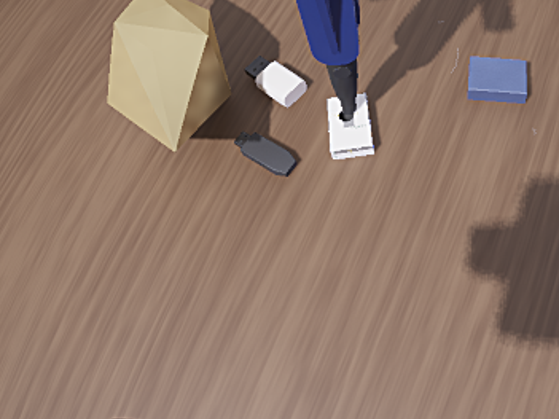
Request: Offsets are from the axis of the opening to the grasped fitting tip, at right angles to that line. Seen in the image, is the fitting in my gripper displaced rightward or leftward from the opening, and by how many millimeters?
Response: Rightward, 2.1 mm
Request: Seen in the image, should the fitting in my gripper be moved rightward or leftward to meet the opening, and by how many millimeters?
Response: Leftward, 2.1 mm
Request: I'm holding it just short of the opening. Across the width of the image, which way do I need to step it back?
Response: To the left.
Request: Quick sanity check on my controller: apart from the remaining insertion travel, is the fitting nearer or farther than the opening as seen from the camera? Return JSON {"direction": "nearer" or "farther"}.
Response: {"direction": "farther"}
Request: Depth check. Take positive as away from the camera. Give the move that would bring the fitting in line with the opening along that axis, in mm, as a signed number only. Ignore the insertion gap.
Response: -2.3
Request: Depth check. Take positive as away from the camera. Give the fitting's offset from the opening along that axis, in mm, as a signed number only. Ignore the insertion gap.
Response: +2.3
